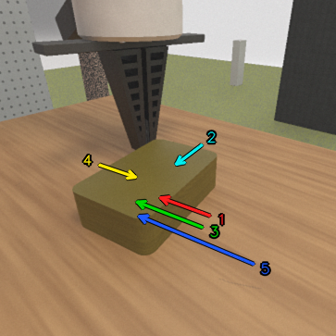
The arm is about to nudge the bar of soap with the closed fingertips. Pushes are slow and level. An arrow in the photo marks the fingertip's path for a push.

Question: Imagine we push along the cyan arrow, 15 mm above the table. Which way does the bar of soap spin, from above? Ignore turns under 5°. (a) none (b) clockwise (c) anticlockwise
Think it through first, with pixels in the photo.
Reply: The push goes from (201, 145) to (176, 164).
In the photo, it goes mostly left.
The center of mass is at (153, 185).
The push's line passes through the center of mass.
Pushing left, through the center of mass, slides it with almost no turn.
Answer: a
